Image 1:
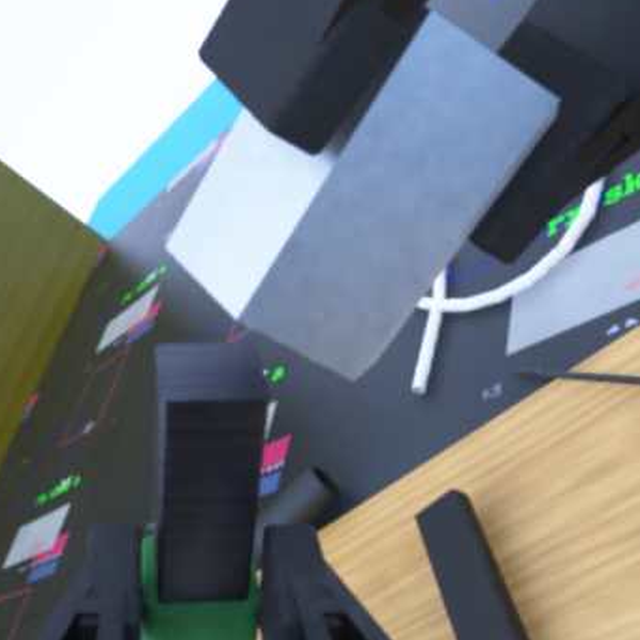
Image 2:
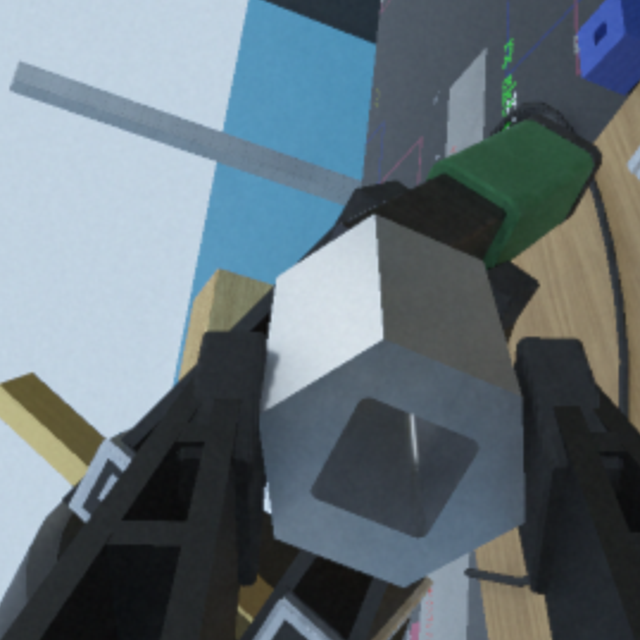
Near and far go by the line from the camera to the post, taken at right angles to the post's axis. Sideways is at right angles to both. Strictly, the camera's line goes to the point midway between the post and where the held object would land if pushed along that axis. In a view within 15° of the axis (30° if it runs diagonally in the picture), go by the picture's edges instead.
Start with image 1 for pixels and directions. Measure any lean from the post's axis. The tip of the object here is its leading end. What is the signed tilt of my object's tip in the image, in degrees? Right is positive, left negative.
-27°
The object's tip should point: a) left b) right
b
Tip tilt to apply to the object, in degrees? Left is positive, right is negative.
-27°
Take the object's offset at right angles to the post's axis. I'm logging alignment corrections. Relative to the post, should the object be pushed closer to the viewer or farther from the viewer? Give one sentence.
It should be pushed closer to the viewer.
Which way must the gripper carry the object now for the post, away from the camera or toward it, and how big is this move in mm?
Toward the camera, 3.1 mm.
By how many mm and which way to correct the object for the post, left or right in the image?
7.0 mm left
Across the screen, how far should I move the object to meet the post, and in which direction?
7.0 mm to the left
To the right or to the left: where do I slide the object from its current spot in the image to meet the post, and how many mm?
To the left, 7.0 mm
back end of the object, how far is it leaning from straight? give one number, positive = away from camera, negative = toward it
+12°
